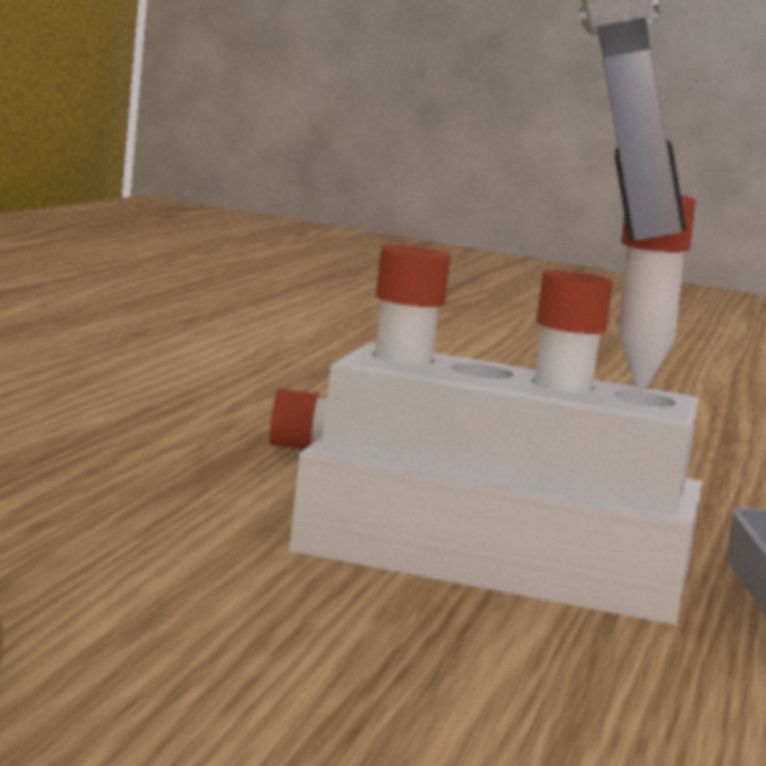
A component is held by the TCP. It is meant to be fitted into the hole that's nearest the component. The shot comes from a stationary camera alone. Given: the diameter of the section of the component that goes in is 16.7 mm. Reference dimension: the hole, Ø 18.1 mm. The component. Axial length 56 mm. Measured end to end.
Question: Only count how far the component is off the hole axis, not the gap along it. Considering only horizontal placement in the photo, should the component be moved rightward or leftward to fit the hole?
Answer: It should be moved rightward.
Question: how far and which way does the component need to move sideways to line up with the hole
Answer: 2 mm right
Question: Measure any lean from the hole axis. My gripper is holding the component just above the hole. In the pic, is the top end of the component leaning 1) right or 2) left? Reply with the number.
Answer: 2
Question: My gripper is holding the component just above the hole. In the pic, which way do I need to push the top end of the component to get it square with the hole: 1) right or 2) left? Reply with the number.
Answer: 1
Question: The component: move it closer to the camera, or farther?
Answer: Closer
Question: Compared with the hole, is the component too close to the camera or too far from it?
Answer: Too far
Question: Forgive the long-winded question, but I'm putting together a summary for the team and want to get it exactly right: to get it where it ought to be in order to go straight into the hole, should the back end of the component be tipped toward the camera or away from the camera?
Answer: Away
